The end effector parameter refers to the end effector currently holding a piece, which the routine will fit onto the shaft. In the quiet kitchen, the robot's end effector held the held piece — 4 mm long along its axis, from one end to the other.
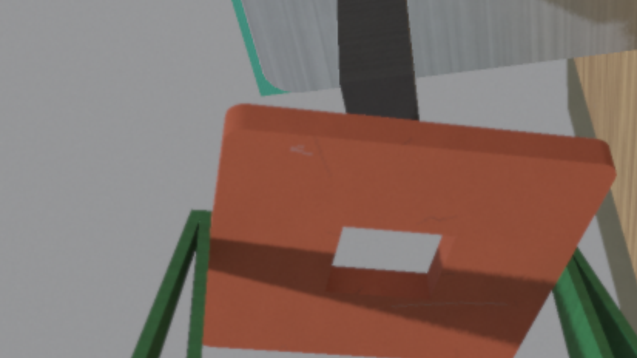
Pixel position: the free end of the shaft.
[380, 103]

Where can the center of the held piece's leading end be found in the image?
[386, 237]

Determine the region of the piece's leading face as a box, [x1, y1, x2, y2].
[198, 99, 614, 340]

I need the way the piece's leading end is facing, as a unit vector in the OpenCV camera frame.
[-0.04, -0.72, 0.70]

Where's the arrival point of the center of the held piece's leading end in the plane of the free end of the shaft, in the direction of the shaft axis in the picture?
[376, 81]

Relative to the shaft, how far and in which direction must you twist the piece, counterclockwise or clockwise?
Twist it 19° counterclockwise.

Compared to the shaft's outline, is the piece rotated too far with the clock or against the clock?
with

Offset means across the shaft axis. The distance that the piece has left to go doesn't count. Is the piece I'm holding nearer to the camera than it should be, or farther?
It's nearer than it should be.

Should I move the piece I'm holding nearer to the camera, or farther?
I should move it farther.

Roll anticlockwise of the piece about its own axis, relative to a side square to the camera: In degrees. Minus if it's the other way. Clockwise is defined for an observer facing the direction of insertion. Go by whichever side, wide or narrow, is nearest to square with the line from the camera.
-14
